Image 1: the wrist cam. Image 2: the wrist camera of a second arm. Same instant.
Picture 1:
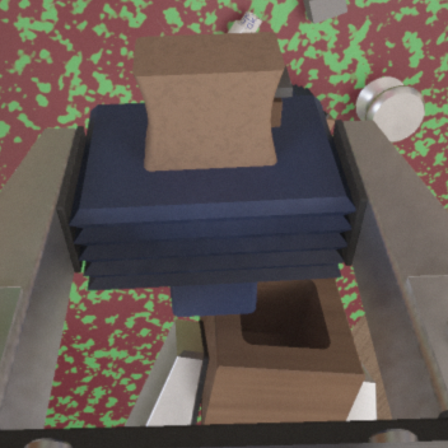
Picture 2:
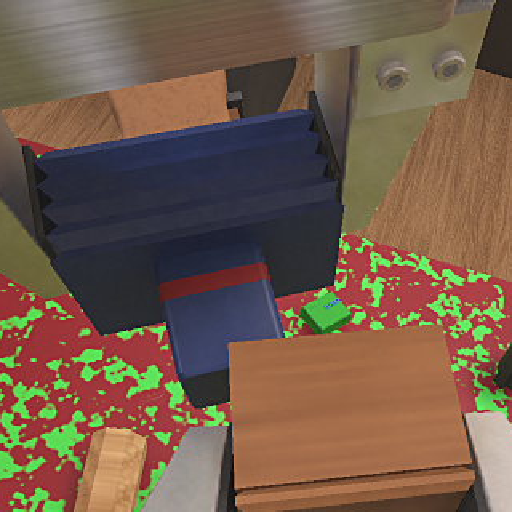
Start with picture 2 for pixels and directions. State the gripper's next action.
Swing the held insert's tail end 9° to the right and 9° further from the camera, pivoting on its tip. Shift the held insert 16.4 mm to the right and 4.4 mm nearer to the camera. Then slide it straight in.

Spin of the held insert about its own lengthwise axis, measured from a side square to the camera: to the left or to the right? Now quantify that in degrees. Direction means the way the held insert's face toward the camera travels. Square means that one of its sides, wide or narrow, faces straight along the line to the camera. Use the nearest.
0°

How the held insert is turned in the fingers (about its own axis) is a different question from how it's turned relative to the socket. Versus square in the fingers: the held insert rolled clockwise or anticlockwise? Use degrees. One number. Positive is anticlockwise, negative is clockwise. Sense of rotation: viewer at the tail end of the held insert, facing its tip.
2
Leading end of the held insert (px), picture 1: [212, 280]
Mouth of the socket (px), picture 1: [281, 308]
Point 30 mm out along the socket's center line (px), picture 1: [310, 209]
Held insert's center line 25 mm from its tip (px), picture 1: [210, 209]
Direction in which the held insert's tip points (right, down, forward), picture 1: [0.02, 0.78, 0.62]
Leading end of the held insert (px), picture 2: [238, 384]
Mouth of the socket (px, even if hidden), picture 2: [335, 380]
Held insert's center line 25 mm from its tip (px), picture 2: [208, 258]
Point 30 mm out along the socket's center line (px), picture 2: [318, 239]
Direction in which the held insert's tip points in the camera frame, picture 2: [0.27, 0.92, -0.28]
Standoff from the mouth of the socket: 3.3 mm
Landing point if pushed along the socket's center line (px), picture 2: [239, 400]
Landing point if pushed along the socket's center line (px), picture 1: [210, 290]
